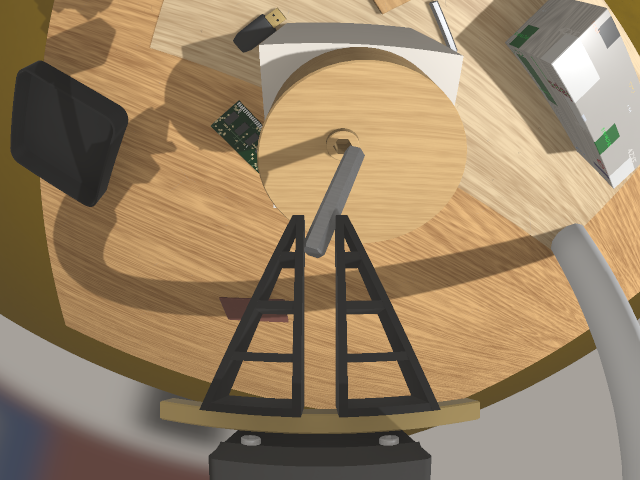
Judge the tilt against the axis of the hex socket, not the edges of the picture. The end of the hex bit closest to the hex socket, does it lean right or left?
It leans right.
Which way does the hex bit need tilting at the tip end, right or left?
Left
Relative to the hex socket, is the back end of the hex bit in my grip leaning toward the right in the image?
No
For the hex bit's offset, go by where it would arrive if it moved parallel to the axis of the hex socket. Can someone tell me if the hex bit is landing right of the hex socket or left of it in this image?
It's landing right of it.
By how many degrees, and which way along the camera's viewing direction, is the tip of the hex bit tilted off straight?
15° toward the camera
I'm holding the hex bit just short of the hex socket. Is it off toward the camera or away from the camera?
It's off toward the camera.
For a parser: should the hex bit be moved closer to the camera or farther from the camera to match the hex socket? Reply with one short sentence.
It should be moved farther from the camera.
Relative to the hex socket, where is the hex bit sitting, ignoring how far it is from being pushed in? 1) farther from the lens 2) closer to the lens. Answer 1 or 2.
2
